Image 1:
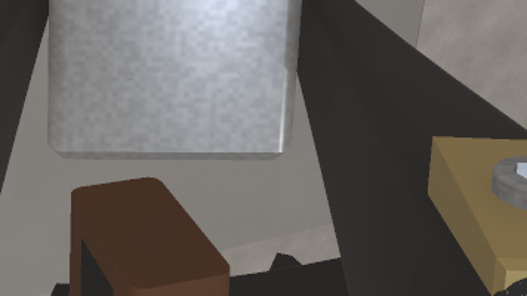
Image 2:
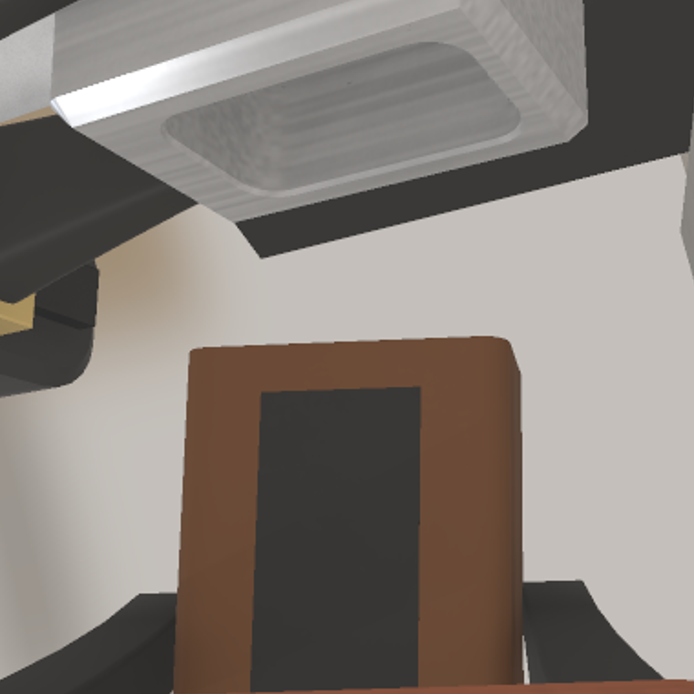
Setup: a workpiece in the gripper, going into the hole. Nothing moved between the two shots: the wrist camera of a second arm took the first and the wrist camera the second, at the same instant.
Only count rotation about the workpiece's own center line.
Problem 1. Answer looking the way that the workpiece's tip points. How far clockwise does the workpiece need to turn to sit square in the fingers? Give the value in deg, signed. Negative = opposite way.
7.7
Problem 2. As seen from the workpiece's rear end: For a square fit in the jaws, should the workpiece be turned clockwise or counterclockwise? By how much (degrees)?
7.7 degrees clockwise
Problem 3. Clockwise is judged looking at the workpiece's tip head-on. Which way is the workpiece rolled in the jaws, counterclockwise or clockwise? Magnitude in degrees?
7.7 degrees clockwise
